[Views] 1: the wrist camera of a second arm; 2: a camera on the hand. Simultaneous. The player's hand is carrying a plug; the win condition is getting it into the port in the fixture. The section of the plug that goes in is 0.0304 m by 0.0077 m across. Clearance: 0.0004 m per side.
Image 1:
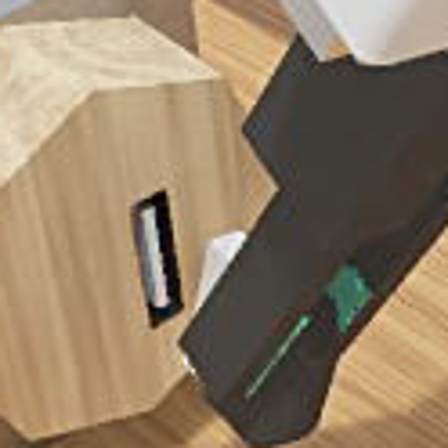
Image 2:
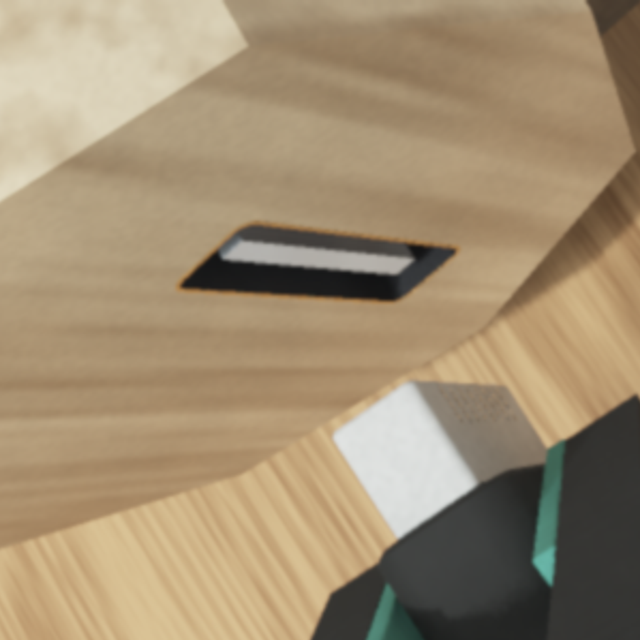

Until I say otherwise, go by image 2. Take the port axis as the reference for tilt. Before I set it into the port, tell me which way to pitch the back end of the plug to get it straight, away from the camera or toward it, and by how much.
Toward the camera by 7°

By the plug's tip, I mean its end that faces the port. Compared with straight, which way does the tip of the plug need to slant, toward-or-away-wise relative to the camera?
Away from the camera

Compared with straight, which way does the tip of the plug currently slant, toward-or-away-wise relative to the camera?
Toward the camera

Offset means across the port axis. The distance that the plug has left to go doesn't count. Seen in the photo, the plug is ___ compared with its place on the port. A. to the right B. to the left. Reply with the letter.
A

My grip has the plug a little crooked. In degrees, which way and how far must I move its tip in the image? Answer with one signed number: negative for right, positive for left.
-3°

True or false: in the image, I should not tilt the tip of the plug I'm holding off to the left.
True

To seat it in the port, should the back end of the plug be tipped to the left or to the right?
left
